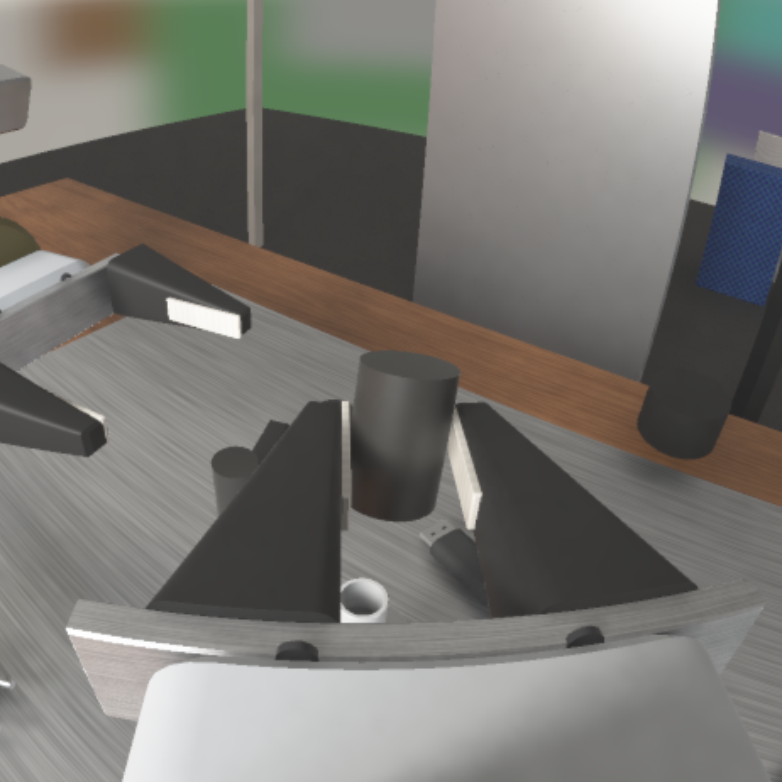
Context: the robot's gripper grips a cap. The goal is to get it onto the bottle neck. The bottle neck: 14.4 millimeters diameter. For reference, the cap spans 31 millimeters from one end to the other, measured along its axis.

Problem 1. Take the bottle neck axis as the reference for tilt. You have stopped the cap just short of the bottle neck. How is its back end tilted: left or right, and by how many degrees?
Right, 3°

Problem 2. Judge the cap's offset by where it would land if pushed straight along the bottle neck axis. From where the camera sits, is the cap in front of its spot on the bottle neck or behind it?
in front

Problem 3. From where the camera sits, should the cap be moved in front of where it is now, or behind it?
behind

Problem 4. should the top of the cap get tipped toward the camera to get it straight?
yes

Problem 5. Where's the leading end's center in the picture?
(388,498)

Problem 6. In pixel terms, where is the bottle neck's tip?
(362,598)

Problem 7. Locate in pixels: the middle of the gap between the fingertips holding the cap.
(397,417)

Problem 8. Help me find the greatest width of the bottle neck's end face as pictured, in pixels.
53

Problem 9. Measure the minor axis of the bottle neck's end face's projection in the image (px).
42

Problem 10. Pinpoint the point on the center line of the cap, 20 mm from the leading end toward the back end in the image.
(402,413)

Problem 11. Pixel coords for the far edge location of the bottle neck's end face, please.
(365,577)

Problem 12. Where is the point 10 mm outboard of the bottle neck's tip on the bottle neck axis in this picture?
(364,577)

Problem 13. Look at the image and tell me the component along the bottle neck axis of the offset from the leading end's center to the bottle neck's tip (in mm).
45.9

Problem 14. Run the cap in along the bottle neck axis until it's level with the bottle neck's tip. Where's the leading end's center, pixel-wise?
(373,613)

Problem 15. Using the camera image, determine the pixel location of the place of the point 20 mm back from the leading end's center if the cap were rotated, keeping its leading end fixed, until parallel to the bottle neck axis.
(396,428)

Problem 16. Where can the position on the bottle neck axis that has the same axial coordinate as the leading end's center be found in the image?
(374,481)
